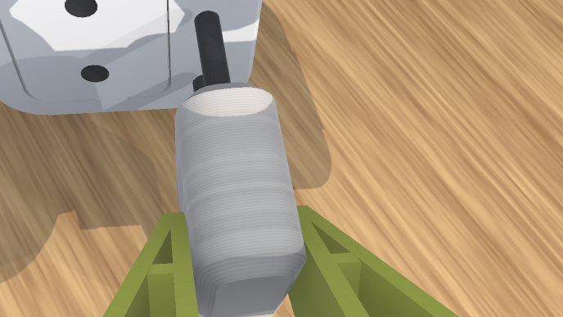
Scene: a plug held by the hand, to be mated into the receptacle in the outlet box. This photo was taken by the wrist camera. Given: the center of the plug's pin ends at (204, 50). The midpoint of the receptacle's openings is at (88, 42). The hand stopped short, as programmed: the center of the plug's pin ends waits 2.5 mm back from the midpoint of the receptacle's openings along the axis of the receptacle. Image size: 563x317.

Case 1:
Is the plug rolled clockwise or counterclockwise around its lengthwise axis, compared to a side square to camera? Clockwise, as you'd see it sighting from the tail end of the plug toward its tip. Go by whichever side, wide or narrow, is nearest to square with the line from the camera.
Clockwise
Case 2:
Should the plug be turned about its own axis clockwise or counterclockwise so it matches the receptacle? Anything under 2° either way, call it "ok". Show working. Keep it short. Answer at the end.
Across its tip, its midline runs from (193, 51) to (215, 49)
Matched to the receptacle, that would run from (193, 51) to (215, 49)
So it's rolled about 0°
=> ok
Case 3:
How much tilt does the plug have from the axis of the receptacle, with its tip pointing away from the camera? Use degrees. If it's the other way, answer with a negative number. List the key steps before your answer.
If it were straight, the plug would be seen about 52° from end-on
It's seen about 55° from end-on
Its tail end leans 55 - 52 = 3° away from the camera, so its tip points towards the camera
=> -3
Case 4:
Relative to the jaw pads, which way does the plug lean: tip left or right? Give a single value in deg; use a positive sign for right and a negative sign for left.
-4
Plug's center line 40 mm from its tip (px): (238, 255)
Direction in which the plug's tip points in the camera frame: [-0.12, -0.93, 0.36]
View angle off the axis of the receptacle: 51°
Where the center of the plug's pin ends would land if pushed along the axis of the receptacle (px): (203, 39)
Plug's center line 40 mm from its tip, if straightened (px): (223, 253)
